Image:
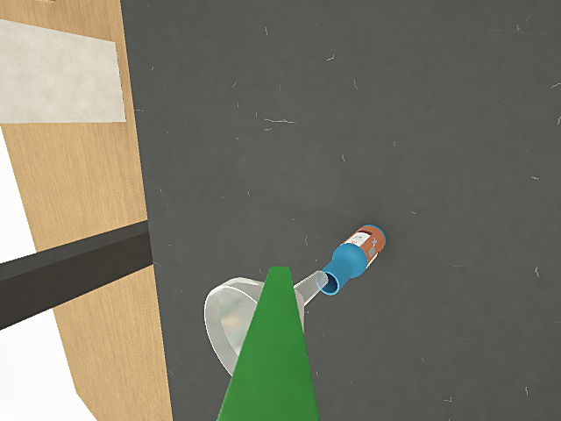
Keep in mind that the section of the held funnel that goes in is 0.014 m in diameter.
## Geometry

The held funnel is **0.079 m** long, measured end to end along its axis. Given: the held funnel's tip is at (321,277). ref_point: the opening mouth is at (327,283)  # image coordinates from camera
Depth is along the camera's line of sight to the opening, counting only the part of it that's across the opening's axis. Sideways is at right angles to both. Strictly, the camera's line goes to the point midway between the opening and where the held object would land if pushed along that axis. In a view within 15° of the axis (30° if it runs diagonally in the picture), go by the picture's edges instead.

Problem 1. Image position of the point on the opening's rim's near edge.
(333,276)
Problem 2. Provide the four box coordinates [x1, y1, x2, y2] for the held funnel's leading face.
[314, 270, 328, 285]
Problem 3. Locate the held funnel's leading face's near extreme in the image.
(325,273)
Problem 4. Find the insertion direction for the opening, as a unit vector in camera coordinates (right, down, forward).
[0.58, -0.25, 0.78]
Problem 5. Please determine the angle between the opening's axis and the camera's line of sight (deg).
40
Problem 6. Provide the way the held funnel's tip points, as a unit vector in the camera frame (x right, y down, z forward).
[0.61, -0.23, 0.75]
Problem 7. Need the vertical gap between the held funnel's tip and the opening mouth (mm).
0.8
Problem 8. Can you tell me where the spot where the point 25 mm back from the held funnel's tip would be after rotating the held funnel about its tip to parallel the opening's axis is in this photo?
(303,294)
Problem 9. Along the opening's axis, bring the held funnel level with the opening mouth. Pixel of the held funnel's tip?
(321,277)
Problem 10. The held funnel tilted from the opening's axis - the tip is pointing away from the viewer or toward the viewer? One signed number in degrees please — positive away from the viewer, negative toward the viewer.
-1
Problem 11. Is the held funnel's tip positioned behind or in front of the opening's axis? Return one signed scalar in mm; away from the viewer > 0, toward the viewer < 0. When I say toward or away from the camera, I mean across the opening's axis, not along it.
0.0
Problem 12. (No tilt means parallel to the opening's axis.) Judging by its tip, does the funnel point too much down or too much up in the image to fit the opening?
down
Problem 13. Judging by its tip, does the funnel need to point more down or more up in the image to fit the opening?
up
